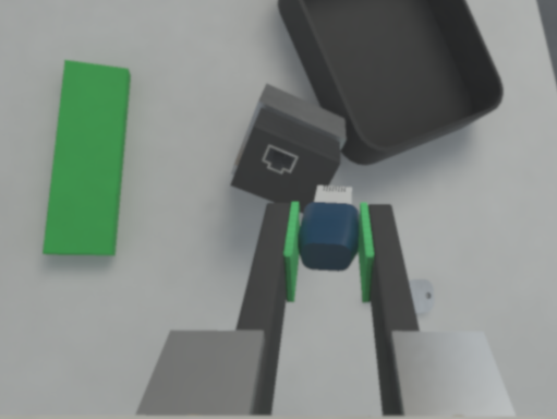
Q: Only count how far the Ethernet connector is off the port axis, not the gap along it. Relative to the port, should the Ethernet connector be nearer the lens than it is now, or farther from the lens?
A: Farther
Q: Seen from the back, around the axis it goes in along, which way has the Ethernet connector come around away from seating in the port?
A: Counterclockwise
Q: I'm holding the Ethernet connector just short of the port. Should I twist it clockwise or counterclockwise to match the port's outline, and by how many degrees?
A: Clockwise, 24.5 degrees.
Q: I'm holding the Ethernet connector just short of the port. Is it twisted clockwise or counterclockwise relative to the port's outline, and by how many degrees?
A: Counterclockwise, 24.5 degrees.
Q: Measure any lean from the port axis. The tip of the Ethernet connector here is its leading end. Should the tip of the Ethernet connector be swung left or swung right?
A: It should be swung left.
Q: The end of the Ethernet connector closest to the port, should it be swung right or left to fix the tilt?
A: It should be swung left.
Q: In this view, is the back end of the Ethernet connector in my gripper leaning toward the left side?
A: Yes
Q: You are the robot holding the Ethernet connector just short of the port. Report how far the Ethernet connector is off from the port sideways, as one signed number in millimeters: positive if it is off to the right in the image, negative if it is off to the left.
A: +22.6 mm
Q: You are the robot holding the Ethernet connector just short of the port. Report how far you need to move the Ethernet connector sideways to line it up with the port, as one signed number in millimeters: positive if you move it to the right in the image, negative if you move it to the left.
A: -22.6 mm
